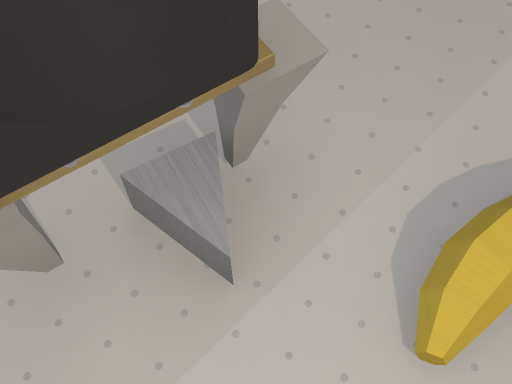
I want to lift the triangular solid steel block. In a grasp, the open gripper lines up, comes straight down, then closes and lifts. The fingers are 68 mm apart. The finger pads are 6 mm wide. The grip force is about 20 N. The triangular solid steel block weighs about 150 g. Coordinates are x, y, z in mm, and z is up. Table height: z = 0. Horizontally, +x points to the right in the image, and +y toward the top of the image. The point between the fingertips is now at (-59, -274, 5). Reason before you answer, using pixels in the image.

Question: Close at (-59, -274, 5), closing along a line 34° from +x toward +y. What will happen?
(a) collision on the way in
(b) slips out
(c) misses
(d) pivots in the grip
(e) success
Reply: Open fingertips: (61, 256) and (228, 163)
Their height above the table: 5 mm
Way in: clear.
The fingers overlap it by 18 mm from their tips.
Width at the pads: 34 mm
Once gripped, the pads press on it about 5° from head-on.
Weight: about 150 g
Center of mass: (191, 202), 10 mm horizontally from the middle of where it's gripped
The pads can hold that.
Answer: e
